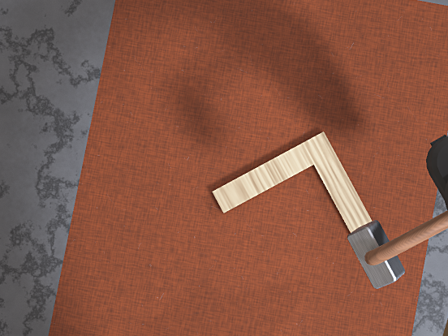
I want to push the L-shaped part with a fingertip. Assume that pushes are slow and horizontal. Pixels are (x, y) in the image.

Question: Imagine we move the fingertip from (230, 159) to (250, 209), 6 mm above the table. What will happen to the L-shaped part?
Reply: It slides, and turns counterclockwise by about 20° (seen from above).

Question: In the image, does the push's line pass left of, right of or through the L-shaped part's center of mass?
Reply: Left of it

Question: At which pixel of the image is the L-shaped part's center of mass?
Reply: (308, 187)

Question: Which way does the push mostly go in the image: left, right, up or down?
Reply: down
